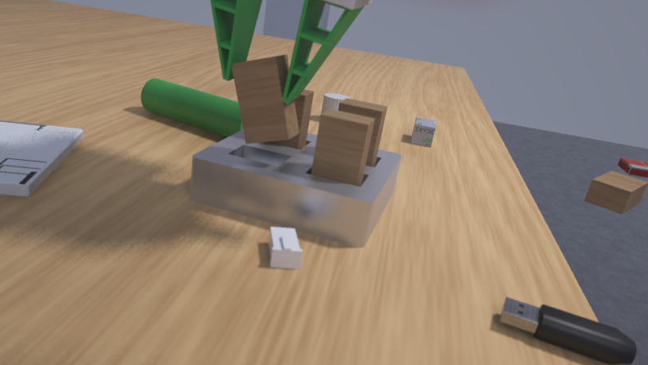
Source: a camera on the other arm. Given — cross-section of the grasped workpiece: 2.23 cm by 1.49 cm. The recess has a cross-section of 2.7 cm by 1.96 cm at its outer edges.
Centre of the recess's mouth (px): (260, 155)
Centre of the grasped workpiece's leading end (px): (272, 138)
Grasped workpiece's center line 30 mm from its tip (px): (262, 75)
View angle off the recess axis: 72°
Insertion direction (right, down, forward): [-0.13, 0.91, 0.39]
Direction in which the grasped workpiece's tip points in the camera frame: [0.16, 0.95, 0.27]

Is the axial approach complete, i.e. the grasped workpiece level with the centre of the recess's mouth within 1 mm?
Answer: No
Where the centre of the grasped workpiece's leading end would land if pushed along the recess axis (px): (270, 160)

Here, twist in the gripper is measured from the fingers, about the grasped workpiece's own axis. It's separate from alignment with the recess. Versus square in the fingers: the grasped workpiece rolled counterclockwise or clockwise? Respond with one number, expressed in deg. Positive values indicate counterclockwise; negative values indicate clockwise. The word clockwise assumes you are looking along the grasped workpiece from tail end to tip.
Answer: -1

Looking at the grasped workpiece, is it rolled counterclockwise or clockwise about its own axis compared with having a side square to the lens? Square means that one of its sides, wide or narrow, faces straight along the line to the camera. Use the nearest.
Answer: Clockwise

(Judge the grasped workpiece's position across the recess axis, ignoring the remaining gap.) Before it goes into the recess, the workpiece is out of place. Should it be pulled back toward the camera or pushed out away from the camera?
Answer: Pushed out

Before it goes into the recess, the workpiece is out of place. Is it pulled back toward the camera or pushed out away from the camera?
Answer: Pulled back

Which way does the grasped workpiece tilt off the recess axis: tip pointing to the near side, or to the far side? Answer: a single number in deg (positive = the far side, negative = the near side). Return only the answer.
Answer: -7

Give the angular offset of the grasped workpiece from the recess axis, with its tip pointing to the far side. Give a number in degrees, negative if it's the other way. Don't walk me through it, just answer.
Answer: -7
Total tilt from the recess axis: 18°
